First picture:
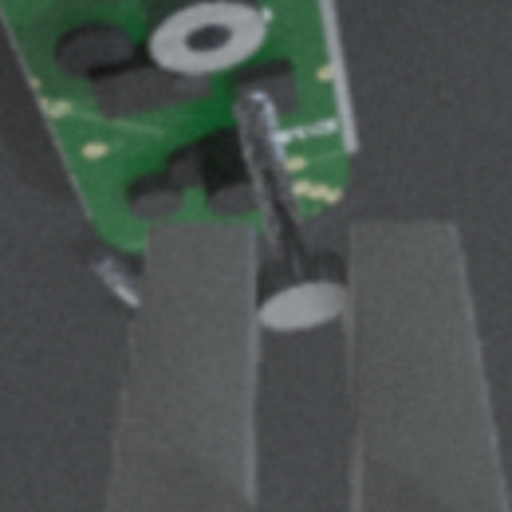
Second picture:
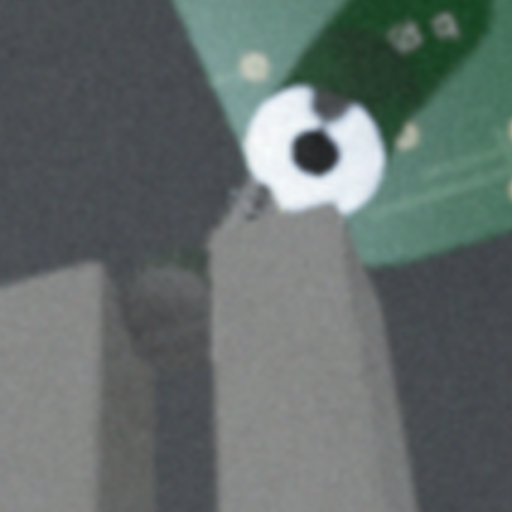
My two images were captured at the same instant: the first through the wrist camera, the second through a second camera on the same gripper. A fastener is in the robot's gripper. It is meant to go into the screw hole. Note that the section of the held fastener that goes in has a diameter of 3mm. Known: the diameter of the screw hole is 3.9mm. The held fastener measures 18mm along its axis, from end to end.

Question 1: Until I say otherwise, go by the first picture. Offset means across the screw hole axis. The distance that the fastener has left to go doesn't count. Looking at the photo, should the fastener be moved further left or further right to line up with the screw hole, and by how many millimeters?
Further left, 2.2 mm
